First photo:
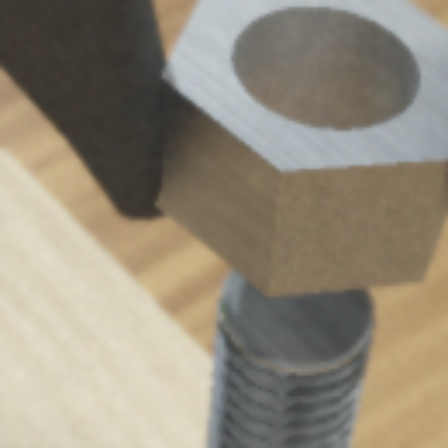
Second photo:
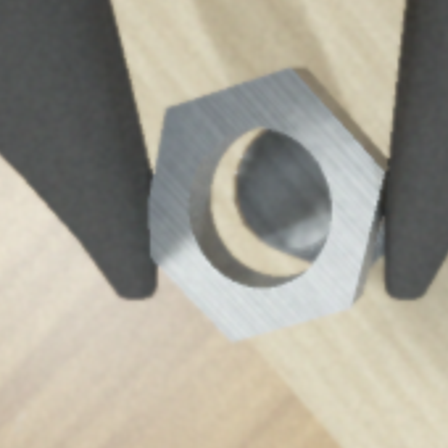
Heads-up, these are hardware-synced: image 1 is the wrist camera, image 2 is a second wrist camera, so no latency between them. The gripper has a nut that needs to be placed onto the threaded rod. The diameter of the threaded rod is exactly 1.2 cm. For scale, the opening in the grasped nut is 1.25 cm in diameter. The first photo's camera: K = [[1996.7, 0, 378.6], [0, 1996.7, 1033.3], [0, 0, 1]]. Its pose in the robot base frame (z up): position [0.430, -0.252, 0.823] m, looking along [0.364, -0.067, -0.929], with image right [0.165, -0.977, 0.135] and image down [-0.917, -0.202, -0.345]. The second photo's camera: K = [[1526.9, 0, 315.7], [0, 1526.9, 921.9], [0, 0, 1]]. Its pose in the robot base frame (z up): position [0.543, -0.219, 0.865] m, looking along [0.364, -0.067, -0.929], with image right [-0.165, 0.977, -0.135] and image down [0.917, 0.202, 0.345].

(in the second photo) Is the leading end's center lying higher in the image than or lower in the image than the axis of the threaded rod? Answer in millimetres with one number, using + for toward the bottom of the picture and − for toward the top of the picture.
2.0

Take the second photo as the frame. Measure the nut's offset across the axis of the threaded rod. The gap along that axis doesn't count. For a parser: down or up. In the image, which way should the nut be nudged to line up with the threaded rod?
up

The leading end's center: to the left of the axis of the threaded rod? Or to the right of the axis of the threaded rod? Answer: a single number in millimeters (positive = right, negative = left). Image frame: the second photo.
0.0

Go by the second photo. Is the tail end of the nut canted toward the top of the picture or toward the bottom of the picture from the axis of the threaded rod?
Down

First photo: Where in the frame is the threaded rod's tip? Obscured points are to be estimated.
(298, 303)

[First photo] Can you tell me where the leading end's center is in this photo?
(310, 197)

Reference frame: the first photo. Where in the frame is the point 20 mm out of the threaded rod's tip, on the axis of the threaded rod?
(328, 90)

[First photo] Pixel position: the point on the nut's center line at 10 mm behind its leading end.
(326, 69)

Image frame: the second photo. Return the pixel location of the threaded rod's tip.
(292, 186)

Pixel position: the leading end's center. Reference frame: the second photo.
(278, 201)

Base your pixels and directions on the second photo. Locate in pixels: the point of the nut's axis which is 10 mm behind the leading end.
(260, 210)

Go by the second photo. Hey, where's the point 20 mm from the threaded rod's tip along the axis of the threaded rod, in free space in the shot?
(256, 162)

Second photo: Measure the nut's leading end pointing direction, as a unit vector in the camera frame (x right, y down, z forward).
[0.14, -0.48, 0.87]

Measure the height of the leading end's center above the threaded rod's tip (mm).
8.4

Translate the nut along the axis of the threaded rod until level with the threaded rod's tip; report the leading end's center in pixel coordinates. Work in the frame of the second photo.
(292, 210)

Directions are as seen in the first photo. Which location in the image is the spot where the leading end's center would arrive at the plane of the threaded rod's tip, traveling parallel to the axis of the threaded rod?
(298, 280)
